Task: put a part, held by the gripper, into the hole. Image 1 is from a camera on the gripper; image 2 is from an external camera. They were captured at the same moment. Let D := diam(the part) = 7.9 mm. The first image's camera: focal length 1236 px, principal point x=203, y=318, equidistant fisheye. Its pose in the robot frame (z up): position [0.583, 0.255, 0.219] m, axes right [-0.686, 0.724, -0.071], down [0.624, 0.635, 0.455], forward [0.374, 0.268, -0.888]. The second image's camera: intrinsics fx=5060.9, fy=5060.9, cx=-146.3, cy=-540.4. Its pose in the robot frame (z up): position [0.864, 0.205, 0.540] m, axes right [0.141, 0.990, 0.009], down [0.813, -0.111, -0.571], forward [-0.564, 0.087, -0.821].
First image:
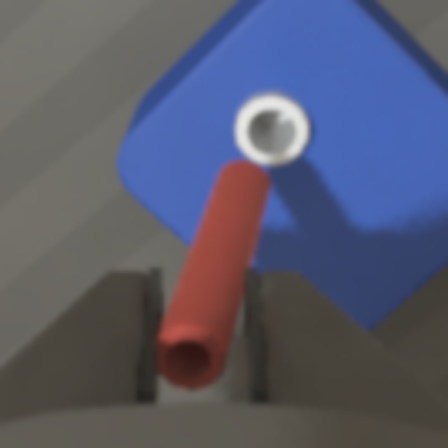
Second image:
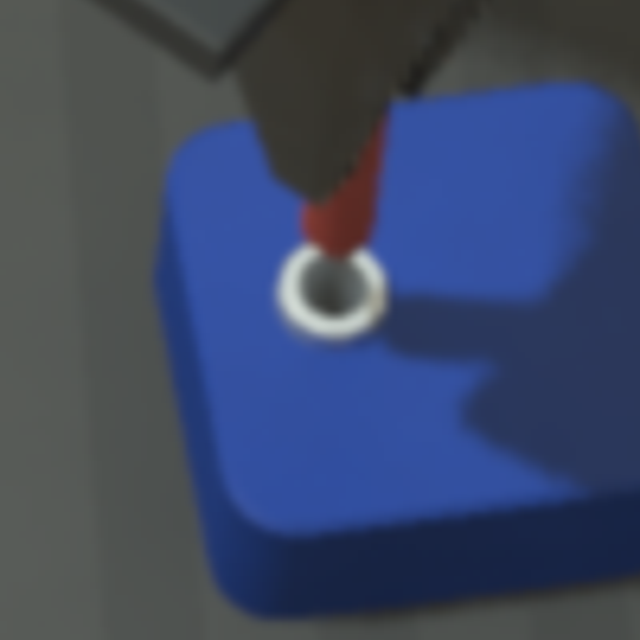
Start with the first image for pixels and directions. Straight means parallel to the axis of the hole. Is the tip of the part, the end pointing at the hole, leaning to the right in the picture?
Yes
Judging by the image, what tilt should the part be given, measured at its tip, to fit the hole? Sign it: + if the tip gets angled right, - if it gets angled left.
-4°
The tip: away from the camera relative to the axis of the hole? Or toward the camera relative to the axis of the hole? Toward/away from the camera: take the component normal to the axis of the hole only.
away
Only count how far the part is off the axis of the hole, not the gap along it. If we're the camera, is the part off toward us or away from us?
away from us
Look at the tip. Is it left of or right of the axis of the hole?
left
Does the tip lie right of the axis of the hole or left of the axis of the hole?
left
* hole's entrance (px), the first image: x=271, y=132
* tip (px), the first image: x=243, y=185
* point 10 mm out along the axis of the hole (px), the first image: x=270, y=152
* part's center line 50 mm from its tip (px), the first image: x=192, y=348
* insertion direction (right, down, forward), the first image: [0.07, -0.45, 0.89]
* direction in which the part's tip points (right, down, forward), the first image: [0.14, -0.45, 0.88]
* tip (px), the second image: x=338, y=224
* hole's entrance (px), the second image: x=333, y=286
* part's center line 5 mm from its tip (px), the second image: x=340, y=205
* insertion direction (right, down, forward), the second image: [-0.01, 0.57, 0.82]
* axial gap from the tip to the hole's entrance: 22.0 mm
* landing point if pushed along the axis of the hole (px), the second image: x=320, y=314
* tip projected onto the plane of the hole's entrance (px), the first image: x=249, y=136
